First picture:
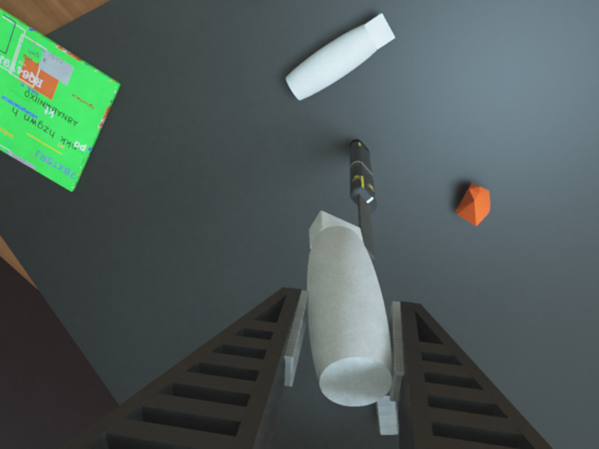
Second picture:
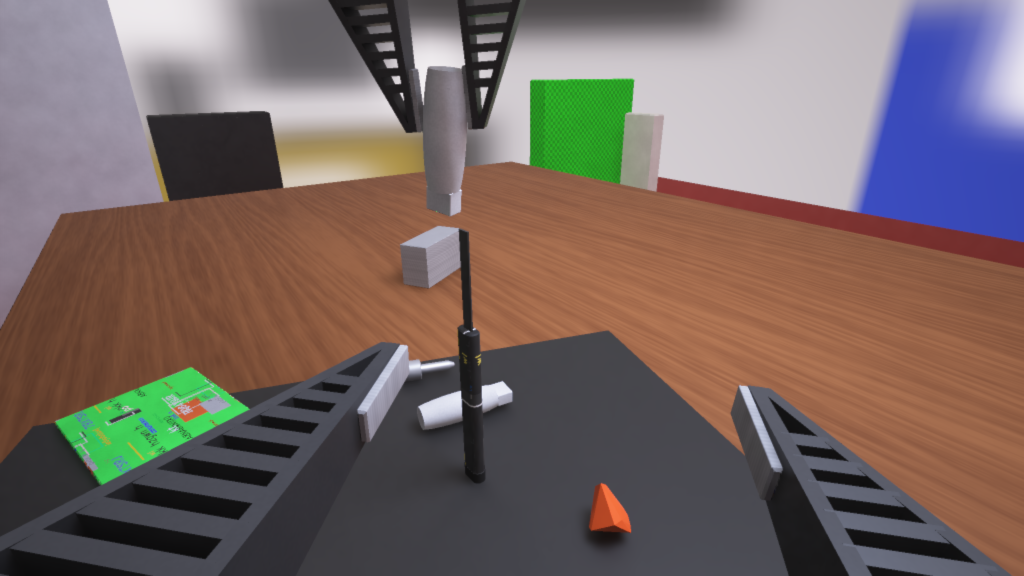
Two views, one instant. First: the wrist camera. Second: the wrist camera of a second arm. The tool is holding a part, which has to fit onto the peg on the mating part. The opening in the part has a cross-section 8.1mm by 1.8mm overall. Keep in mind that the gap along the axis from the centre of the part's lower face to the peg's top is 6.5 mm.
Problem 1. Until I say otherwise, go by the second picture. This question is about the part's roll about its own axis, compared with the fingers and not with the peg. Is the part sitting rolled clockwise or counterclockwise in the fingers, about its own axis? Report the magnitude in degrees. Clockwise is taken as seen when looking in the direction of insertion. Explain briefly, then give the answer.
Across its leading end, its midline runs from [431, 206] to [455, 214]
Square in the fingers, that would run from [428, 208] to [458, 212]
So it's rolled about 26° clockwise
Final answer: Clockwise, 26°
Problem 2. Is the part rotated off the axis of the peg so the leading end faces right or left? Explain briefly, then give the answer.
Leading end at [443, 210]
50 mm back along its center line: [445, 98]
If it were straight, that would be at [436, 96]
The difference has a component of 9.0 px right
At about 2.36 px/mm, that's 9.0 / 2.36 = 3.8 mm
Its tail end leans asin(3.8 / 50) = 4° that way, so its leading end points left
Final answer: Left
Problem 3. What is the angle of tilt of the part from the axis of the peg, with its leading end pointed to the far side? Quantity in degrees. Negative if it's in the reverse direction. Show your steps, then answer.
If it were straight, the part would be seen about 76° from end-on
It's seen about 68° from end-on
Its tail end leans 76 - 68 = 8° to the near side, so its leading end points to the far side
Final answer: 8
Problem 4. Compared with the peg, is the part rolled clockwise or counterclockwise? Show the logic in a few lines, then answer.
Across its leading end, its midline runs from [431, 206] to [455, 214]
Matched to the peg, that would run from [435, 205] to [451, 215]
So it's rolled about 20° counterclockwise
Final answer: Counterclockwise
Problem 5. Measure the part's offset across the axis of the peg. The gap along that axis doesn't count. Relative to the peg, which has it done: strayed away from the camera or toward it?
away
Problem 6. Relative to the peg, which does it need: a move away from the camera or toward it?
toward
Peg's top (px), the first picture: [367, 251]
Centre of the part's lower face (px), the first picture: [334, 228]
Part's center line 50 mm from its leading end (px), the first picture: [350, 341]
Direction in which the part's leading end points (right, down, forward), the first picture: [-0.01, -0.50, 0.86]
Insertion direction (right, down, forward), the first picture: [0.10, -0.39, 0.92]
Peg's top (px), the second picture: [463, 230]
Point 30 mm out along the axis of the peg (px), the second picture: [460, 163]
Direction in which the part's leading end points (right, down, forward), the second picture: [-0.08, 0.86, 0.50]
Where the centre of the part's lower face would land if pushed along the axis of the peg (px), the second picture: [444, 223]
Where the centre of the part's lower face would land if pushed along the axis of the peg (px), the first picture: [335, 221]
